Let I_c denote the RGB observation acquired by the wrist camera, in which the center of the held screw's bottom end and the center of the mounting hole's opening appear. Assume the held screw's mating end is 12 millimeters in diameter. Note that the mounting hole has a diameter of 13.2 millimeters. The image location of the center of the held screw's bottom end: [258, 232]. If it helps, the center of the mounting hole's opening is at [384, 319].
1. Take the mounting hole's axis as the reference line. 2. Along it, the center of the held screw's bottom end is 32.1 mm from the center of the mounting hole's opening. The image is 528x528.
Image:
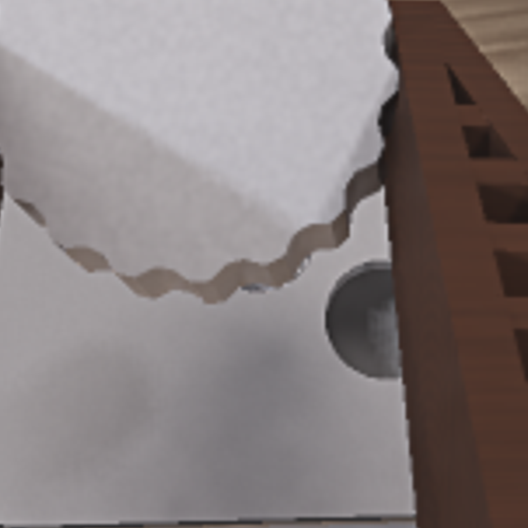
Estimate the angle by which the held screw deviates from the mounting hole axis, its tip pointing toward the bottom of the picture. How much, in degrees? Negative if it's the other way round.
-3

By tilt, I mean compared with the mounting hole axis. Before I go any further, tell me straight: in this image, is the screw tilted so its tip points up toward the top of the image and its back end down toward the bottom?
Yes
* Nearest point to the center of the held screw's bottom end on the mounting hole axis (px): [395, 257]
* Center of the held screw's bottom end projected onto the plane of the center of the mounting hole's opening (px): [264, 297]
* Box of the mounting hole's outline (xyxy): [324, 260, 444, 379]
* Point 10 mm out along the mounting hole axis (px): [387, 301]

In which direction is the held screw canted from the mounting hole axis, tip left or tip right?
Right

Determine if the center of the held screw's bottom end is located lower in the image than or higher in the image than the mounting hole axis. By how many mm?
2.7 mm higher

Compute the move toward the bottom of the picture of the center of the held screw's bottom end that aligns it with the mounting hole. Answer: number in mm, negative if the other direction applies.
+2.7
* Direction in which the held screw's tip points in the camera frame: [0.15, 0.33, 0.93]
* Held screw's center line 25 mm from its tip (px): [235, 183]
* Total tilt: 4°
